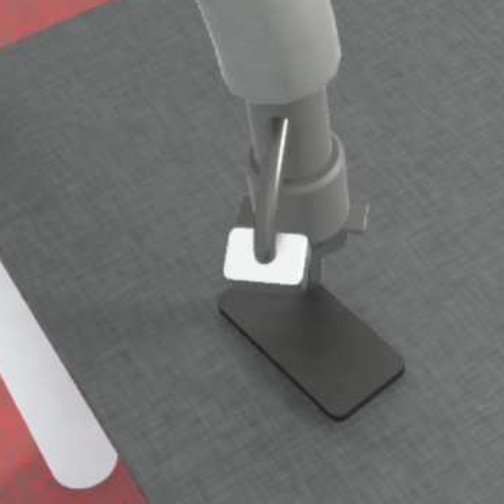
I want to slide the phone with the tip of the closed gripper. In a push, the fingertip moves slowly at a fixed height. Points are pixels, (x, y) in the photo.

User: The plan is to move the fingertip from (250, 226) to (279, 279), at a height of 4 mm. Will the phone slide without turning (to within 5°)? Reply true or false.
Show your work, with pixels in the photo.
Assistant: In the photo, it goes mostly down.
The center of mass is at (309, 334).
The push's line passes through the center of mass.
Pushing down, through the center of mass, slides it with almost no turn.
Answer: true
